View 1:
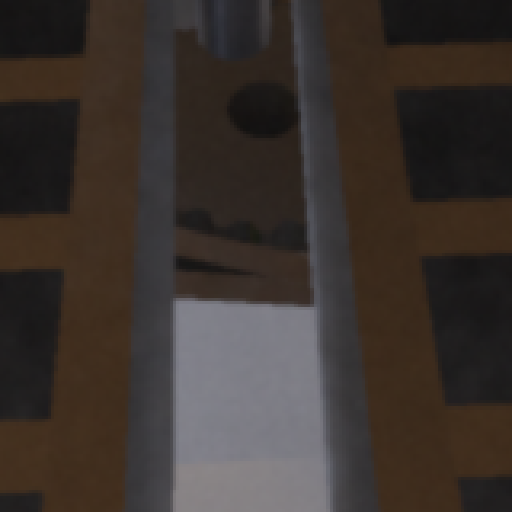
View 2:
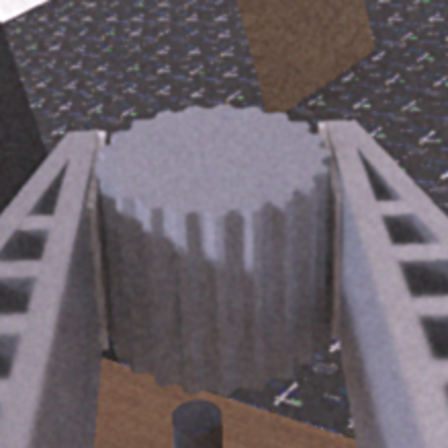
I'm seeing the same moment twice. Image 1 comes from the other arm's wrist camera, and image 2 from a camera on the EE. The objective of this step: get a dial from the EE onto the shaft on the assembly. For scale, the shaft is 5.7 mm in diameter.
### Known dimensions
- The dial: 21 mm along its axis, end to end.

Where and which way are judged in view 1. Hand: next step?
Move the dial 2.2 mm left and 2.6 mm towards the camera. Then push it straight on.
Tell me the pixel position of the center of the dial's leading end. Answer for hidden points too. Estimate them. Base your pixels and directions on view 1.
[264, 109]
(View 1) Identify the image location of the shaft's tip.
[234, 32]
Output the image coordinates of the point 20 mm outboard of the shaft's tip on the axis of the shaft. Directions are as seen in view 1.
[240, 208]
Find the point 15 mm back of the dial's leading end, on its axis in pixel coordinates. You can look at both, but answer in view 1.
[267, 232]
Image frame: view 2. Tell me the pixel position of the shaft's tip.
[196, 416]
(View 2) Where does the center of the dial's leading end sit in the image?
[219, 323]
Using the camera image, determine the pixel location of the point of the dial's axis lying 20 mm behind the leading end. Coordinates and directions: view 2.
[213, 161]
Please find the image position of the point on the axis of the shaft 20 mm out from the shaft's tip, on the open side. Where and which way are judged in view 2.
[188, 265]
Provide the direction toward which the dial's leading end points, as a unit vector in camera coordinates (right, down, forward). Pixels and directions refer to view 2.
[0.03, 0.90, 0.43]
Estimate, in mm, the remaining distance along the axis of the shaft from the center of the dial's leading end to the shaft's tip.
11.3 mm
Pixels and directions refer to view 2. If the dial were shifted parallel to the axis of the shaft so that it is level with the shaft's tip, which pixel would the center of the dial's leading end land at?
[223, 406]
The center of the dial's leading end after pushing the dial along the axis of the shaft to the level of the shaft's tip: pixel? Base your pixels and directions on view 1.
[261, 7]
